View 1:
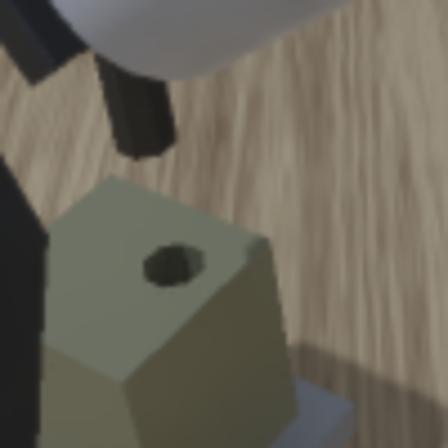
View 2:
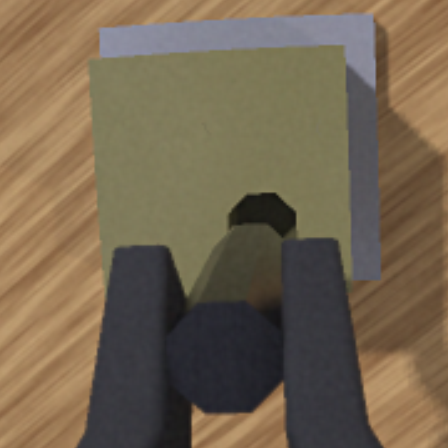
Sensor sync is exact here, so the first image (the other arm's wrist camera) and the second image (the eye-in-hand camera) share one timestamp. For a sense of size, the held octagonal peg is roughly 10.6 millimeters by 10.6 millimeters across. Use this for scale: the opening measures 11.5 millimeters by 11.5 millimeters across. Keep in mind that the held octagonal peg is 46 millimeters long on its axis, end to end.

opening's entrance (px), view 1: (173, 265)
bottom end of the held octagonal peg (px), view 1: (146, 139)
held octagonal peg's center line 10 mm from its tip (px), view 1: (136, 92)
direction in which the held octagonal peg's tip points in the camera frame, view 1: [0.09, 0.72, 0.68]
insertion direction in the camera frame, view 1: [0.10, 0.72, 0.68]
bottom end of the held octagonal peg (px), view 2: (252, 262)
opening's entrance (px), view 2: (262, 227)
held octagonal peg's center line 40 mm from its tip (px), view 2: (230, 341)
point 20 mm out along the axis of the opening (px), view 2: (256, 248)
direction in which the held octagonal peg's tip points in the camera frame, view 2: [0.02, -0.29, 0.96]
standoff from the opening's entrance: 29 mm
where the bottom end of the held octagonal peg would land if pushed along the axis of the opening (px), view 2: (262, 229)
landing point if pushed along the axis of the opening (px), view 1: (175, 265)
